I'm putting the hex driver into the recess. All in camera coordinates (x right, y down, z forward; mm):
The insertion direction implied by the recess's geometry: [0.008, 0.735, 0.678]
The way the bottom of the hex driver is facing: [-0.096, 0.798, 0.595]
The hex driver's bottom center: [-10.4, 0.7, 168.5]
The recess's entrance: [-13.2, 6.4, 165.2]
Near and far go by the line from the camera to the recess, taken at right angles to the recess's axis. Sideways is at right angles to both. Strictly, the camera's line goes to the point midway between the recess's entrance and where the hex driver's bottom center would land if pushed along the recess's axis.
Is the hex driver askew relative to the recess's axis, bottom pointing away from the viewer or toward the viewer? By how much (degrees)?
5 degrees toward
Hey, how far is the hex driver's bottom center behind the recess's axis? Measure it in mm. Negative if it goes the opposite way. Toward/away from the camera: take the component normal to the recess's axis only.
5.9
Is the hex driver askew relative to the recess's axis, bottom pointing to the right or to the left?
Left
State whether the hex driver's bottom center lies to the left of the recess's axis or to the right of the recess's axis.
Right
